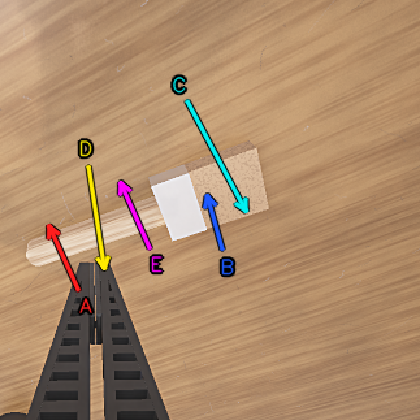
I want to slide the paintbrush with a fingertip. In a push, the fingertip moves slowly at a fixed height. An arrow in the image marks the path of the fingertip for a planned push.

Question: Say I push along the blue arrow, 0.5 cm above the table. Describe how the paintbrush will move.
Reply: It slides, and turns counterclockwise by about 15° (seen from above).

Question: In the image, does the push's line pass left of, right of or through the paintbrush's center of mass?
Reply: Right of it

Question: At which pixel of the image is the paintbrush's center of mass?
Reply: (162, 209)

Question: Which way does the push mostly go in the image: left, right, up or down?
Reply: up

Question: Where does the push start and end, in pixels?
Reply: From (222, 249) to (207, 195)
